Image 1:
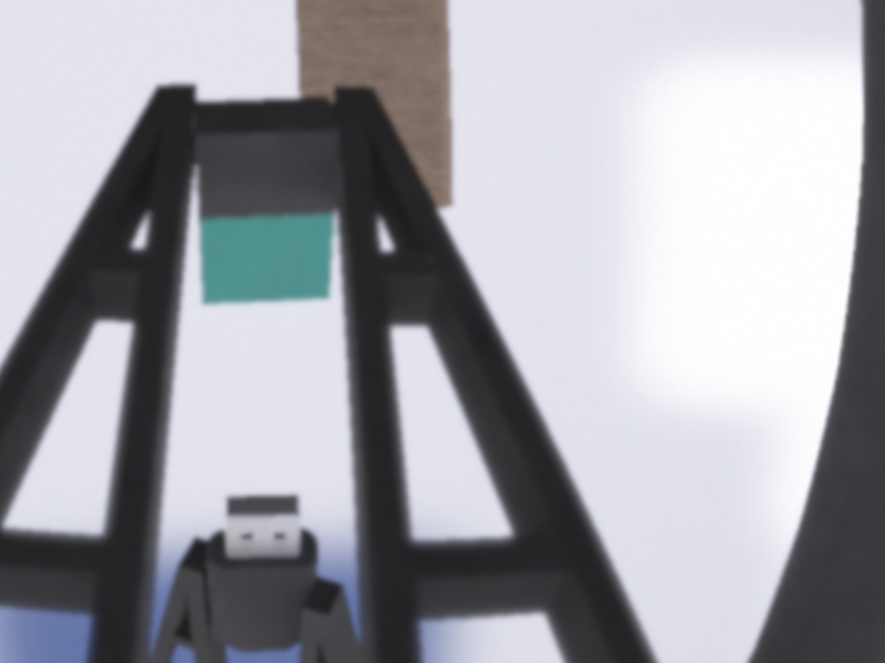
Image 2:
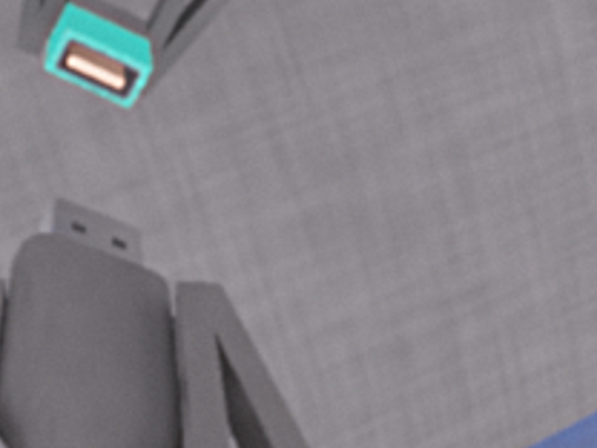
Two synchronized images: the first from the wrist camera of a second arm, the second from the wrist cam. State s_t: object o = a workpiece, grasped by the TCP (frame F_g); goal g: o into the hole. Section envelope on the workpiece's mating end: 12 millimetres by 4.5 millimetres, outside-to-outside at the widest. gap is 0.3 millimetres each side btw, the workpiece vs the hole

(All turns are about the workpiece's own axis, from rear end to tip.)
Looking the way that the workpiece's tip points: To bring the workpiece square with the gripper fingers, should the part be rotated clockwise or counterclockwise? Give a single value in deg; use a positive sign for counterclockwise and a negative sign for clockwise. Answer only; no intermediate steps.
24.0

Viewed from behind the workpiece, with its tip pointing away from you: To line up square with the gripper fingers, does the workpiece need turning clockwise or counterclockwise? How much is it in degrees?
counterclockwise, 24.0 deg

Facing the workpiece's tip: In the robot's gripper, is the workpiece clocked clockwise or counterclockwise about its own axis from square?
counterclockwise

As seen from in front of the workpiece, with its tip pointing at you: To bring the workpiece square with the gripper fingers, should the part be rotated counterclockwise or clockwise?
clockwise
